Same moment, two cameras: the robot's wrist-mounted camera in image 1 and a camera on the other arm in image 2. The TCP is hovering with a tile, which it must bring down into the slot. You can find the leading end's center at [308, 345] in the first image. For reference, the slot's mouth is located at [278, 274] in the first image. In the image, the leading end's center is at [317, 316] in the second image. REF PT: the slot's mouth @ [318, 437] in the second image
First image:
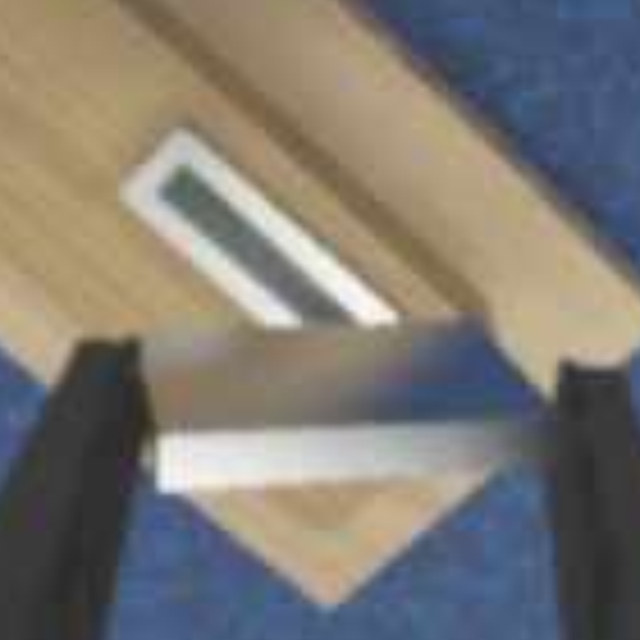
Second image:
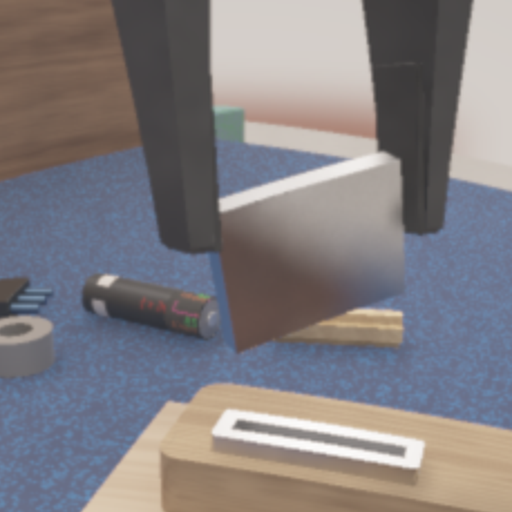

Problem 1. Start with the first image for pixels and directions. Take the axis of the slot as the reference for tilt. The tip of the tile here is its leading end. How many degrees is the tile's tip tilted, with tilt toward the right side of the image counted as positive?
-13°

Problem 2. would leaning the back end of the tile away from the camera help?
yes

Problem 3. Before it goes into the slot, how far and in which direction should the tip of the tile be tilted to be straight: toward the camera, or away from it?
8° toward the camera

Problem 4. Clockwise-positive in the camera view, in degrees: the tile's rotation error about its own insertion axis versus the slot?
-41°

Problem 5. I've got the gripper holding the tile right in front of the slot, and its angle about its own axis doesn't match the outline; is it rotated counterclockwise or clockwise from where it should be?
It's rotated 41° counterclockwise from where it should be.

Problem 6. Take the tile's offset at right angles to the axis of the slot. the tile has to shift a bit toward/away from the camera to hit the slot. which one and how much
away, 6 mm

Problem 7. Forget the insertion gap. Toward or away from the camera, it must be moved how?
Away from the camera

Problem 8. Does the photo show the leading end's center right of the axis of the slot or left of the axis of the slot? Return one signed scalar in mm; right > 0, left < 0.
+6

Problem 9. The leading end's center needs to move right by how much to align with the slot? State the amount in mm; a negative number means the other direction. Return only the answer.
-6

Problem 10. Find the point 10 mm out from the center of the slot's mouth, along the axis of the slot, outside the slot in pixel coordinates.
[274, 299]

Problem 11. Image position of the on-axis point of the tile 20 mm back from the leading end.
[337, 399]

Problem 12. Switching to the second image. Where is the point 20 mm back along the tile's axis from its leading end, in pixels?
[309, 244]

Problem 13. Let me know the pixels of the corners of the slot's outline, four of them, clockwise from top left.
[237, 418], [407, 445], [404, 458], [230, 429]

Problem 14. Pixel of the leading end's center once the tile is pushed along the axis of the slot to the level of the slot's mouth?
[307, 450]

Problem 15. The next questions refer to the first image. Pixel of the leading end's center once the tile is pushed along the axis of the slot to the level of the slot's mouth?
[321, 245]
